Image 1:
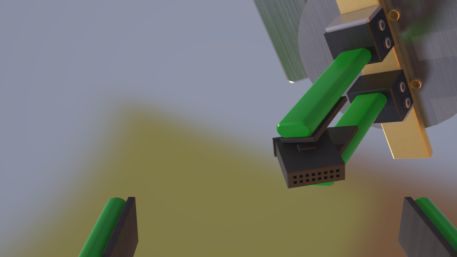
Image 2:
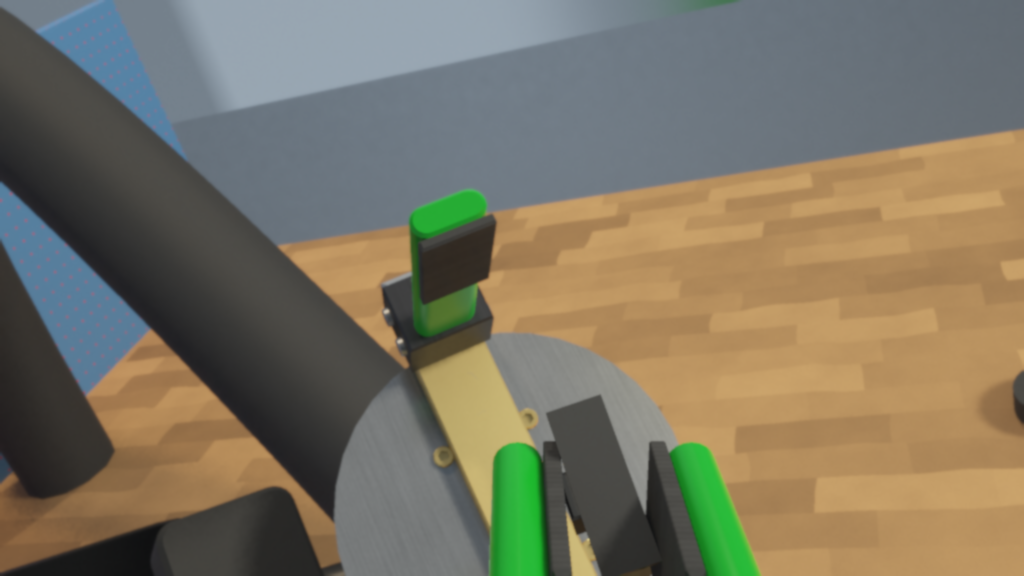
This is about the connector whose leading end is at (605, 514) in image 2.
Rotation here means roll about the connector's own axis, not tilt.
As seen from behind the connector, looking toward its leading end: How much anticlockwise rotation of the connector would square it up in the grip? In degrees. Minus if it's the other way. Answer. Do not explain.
-18

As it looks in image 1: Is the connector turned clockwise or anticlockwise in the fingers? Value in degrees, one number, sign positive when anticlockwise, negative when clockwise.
-18

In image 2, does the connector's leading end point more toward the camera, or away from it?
away

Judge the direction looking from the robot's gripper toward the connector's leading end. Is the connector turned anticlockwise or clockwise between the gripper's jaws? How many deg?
18° anticlockwise
